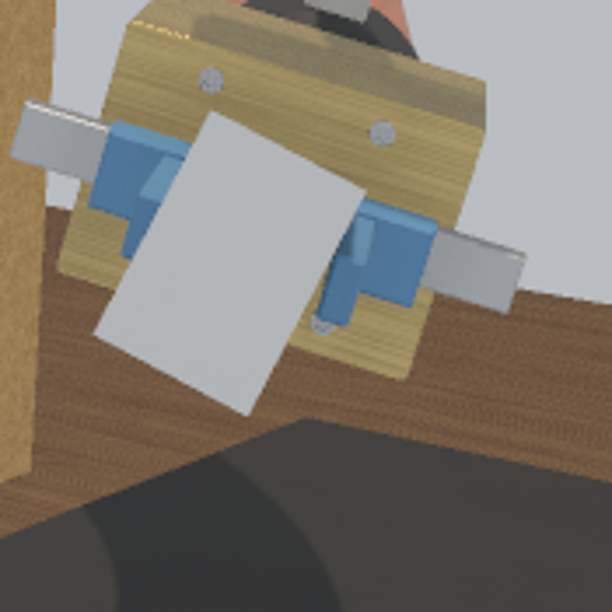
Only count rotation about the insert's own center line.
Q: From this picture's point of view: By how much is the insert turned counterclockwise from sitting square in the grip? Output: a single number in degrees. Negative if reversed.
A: -10
